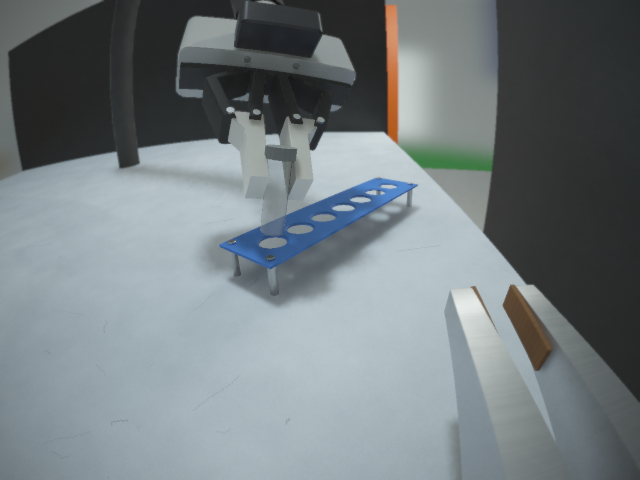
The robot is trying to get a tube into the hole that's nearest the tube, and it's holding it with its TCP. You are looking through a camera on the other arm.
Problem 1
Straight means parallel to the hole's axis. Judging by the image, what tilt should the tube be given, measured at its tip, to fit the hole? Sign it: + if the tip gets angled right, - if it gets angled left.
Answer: 11°

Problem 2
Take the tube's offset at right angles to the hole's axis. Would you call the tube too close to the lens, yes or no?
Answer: Yes
